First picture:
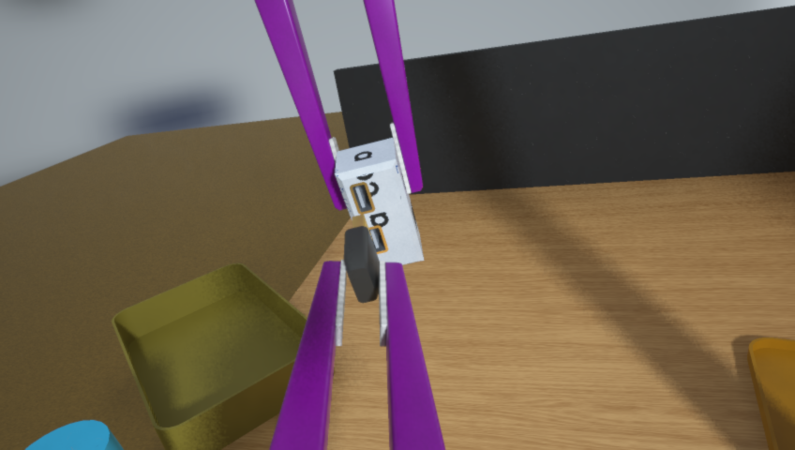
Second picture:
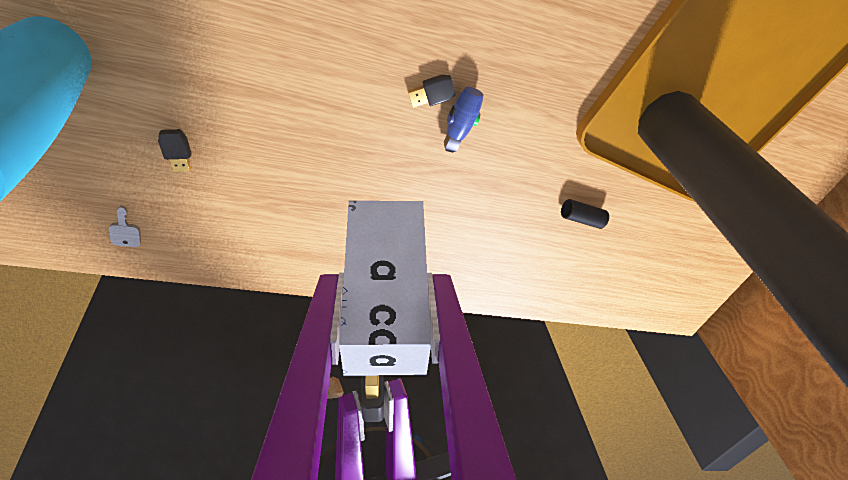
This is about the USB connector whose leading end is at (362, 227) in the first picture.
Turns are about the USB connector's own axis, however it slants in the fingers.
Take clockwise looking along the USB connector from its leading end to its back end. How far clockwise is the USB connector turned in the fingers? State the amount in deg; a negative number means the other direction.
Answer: 17
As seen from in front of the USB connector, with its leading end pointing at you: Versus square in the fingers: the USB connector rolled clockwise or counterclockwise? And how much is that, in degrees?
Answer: 17 deg clockwise
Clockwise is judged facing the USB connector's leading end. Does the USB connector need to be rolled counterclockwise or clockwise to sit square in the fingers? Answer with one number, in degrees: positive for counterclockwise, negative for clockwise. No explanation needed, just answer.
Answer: 17
